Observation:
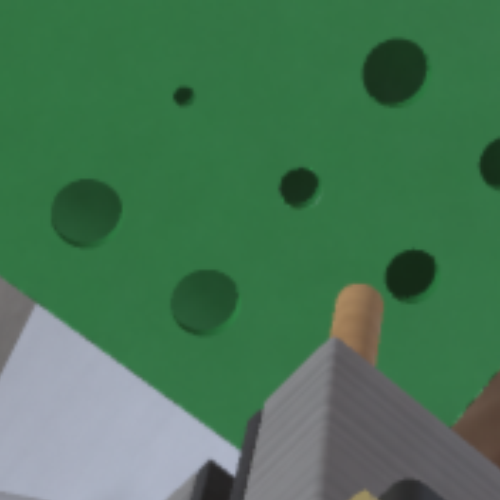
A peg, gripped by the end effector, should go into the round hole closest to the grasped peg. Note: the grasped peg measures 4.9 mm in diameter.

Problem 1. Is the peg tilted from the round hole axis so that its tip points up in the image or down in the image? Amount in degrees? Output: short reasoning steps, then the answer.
Tip at (360, 303)
10 mm back along its center line: (353, 347)
If it were straight, that would be at (377, 331)
The difference has a component of 15.3 px down in the image
At about 9.61 px/mm, that's 15.3 / 9.61 = 1.6 mm
Its back end leans asin(1.6 / 10) = 9° that way, so its tip points up in the image
Answer: Up, 9°
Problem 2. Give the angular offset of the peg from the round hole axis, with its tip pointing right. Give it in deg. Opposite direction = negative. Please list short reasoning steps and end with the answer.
Tip at (360, 303)
10 mm back along its center line: (353, 347)
If it were straight, that would be at (377, 331)
The difference has a component of 23.7 px left
At about 9.96 px/mm, that's 23.7 / 9.96 = 2.4 mm
Its back end leans asin(2.4 / 10) = 14° that way, so its tip points right
Answer: +14
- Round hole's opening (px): (301, 188)
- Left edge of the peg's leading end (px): (340, 302)
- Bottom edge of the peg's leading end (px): (360, 320)
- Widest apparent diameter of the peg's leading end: 39 px
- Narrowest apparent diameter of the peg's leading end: 35 px
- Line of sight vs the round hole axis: 16°
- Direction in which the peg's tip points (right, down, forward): [0.00, -0.42, 0.91]
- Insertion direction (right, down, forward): [-0.24, -0.26, 0.93]
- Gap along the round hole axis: 50.4 mm
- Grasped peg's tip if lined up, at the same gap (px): (373, 300)
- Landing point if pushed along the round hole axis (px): (289, 190)
